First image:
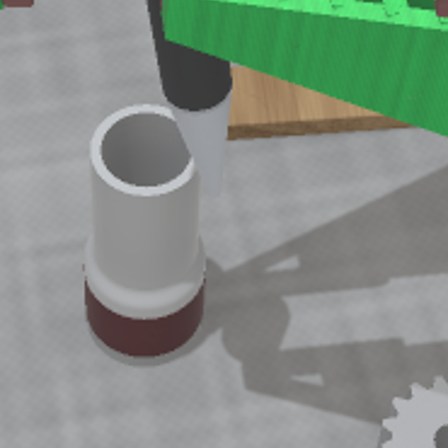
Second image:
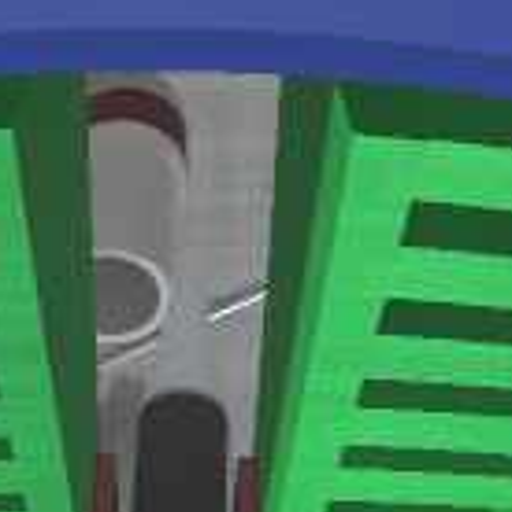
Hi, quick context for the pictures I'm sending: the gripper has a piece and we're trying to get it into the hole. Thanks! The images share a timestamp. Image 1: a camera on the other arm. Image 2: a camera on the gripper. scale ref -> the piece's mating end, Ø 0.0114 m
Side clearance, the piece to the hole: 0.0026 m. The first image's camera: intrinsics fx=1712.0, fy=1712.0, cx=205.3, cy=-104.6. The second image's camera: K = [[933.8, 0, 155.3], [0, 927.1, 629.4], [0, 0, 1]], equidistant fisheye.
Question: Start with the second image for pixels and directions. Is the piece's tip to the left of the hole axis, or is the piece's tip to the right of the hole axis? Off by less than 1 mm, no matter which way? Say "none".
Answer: Right

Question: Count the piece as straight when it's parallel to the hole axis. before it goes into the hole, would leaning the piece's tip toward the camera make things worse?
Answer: yes

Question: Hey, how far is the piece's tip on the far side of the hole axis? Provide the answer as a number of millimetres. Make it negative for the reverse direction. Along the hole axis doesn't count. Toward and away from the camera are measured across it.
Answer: -11.4
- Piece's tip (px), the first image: [214, 192]
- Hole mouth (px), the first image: [146, 149]
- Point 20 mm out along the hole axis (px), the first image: [147, 80]
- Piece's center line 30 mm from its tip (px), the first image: [197, 87]
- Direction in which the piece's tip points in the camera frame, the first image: [0.09, 0.70, 0.71]
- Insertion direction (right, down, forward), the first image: [-0.03, 0.70, 0.71]
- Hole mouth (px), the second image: [108, 296]
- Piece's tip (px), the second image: [189, 255]
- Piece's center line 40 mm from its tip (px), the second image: [180, 477]
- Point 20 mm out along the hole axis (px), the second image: [98, 382]
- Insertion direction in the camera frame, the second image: [0.03, -0.86, 0.51]
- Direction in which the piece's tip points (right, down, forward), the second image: [0.05, -0.92, 0.39]
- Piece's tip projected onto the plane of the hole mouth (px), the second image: [190, 245]
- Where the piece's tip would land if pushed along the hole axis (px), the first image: [214, 201]
